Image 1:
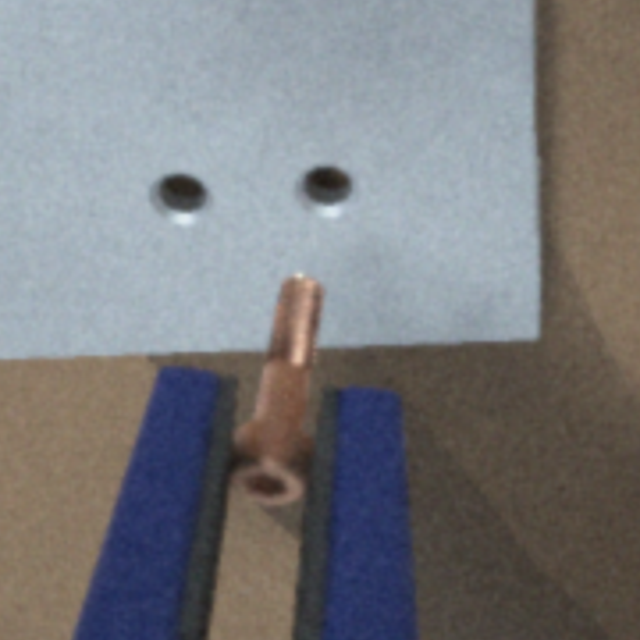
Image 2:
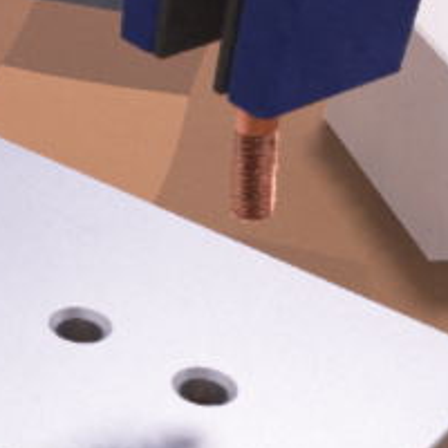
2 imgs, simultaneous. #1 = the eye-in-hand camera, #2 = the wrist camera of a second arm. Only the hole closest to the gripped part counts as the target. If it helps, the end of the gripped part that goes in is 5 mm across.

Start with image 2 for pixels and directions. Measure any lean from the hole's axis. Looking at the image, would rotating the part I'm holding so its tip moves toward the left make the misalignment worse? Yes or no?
No

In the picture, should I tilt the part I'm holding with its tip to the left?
Yes

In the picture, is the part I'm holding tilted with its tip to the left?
No

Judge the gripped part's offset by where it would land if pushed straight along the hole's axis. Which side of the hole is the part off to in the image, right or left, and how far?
Right, 1 mm

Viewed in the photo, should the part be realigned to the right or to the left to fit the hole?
Left

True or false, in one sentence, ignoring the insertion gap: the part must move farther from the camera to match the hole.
False, it must not move farther from the camera.

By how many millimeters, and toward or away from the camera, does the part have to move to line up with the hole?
4 mm toward the camera.

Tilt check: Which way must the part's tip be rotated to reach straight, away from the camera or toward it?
The tip must be rotated 5° toward the camera.
